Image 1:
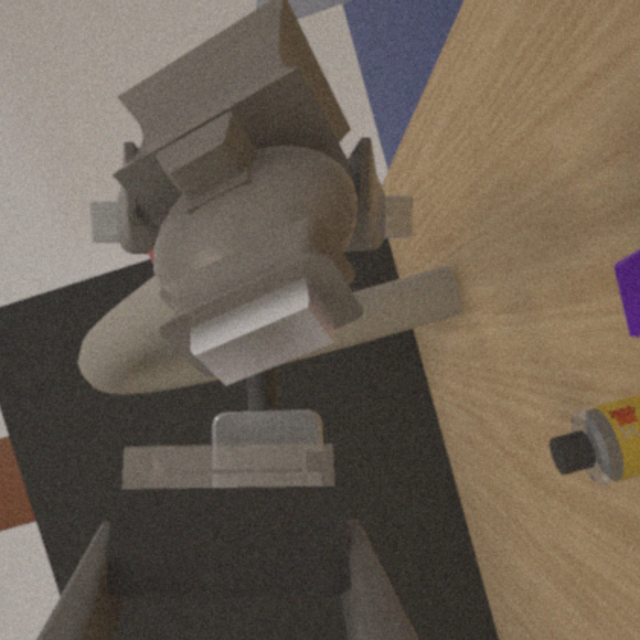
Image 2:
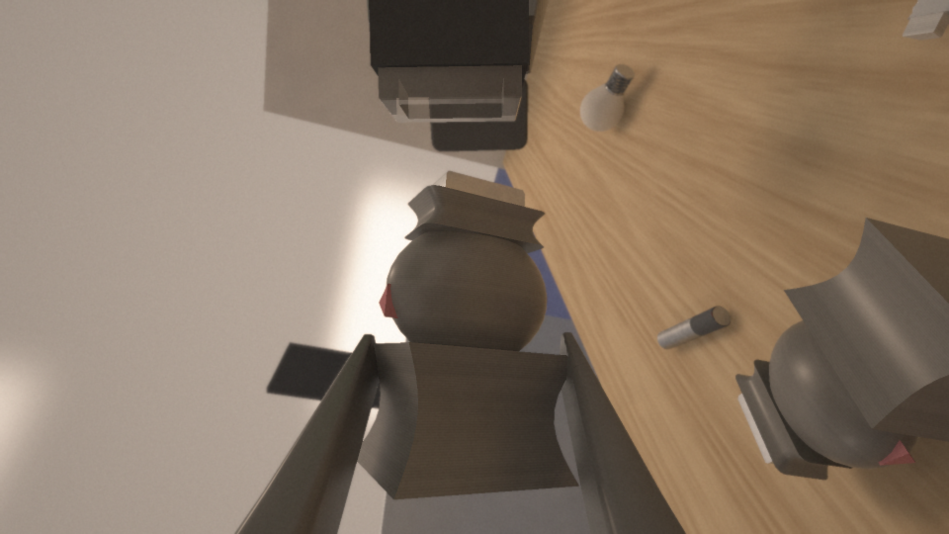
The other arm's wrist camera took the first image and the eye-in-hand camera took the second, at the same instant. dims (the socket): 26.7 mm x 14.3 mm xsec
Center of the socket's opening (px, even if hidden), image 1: x=230, y=460
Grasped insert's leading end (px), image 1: x=264, y=349
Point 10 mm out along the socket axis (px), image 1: x=230, y=408
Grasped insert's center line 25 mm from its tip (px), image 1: x=253, y=255
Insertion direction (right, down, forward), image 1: [0.01, 0.95, -0.31]
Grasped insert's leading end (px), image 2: x=477, y=187
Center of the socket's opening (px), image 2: x=453, y=111
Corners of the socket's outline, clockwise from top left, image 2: x=399, y=104, x=503, y=103, x=501, y=117, x=408, y=118
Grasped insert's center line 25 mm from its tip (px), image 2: x=472, y=272
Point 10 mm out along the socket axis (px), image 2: x=453, y=149
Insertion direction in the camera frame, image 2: [-0.01, -1.00, -0.07]
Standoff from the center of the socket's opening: 19.7 mm
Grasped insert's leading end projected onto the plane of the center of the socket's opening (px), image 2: x=477, y=116
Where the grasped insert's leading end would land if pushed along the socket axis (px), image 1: x=266, y=452
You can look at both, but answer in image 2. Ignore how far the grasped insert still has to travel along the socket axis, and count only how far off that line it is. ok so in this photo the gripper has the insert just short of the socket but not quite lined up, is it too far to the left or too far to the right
too far to the right
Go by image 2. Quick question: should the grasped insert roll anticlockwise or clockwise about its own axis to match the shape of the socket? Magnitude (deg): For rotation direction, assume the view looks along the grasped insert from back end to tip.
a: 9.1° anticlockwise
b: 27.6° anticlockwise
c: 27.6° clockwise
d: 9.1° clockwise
b
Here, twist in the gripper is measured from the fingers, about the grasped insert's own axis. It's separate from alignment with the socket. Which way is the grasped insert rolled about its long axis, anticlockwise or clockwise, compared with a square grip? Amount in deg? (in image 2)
Clockwise, 28.2°
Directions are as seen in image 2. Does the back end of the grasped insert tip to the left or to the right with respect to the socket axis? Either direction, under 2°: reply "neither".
Left
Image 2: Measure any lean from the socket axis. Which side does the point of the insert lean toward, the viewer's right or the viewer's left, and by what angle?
The viewer's right, 4.4°
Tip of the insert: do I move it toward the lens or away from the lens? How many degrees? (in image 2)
Toward the lens, 16.3°
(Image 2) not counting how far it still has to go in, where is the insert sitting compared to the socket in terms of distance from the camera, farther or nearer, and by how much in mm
farther, 5.3 mm
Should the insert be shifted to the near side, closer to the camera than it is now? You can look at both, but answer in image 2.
Yes
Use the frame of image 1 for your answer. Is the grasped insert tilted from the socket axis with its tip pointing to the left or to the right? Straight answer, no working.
Right
